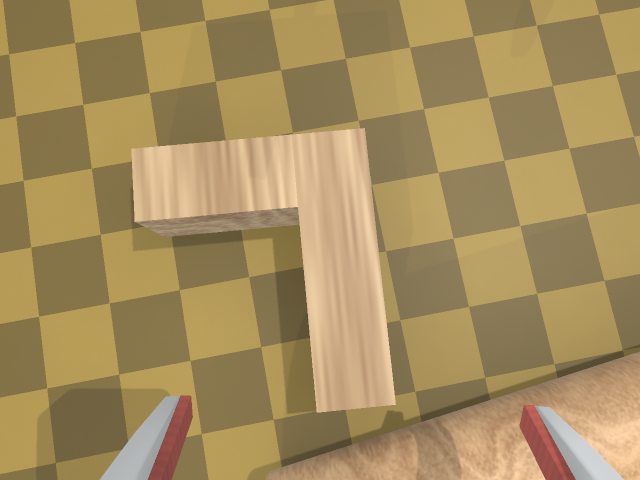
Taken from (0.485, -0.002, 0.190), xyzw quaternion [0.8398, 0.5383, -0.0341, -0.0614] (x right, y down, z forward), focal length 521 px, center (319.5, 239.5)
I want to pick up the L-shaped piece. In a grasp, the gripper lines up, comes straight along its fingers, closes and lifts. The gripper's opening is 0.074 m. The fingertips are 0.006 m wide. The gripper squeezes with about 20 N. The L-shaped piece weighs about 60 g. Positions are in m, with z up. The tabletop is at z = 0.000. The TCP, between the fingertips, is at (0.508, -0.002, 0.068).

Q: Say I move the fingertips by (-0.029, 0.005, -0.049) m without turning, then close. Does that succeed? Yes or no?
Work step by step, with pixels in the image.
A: Open fingertips: (207, 287) and (434, 294)
Their height above the table: 0.019 m
Way in: clear.
The fingers overlap it by 0.017 m from their tips.
Width at the pads: 0.023 m
Once gripped, the pads press on it head-on.
Weight: about 60 g
Center of mass: (295, 239)
The pads can hold that.
Answer: Yes

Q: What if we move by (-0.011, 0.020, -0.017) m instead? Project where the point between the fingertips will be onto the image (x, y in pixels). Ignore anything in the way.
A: (401, 324)

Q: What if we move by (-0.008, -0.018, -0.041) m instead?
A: (281, 386)
